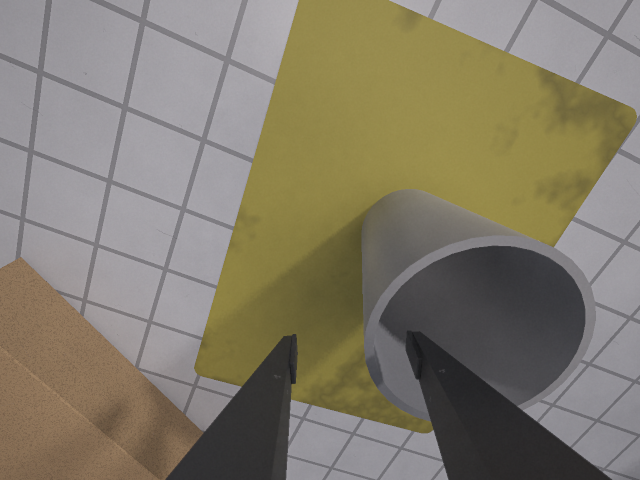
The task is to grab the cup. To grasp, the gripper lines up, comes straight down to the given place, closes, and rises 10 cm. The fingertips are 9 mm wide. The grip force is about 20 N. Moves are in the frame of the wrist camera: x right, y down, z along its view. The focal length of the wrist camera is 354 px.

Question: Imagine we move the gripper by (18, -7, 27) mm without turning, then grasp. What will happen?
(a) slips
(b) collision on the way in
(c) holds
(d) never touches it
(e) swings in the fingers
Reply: c

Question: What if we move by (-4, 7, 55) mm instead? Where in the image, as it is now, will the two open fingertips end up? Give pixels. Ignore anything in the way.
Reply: (296, 326) and (371, 324)

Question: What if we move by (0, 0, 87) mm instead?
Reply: (306, 301) and (371, 299)

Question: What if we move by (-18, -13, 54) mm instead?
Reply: (268, 286) and (344, 284)

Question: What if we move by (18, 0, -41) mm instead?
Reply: (360, 392) and (520, 386)

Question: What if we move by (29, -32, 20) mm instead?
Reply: (369, 251) and (463, 248)

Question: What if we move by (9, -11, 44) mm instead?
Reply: (321, 294) and (402, 291)

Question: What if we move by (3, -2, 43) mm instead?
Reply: (308, 313) and (390, 311)

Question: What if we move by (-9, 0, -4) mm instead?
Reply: (271, 348) and (383, 344)
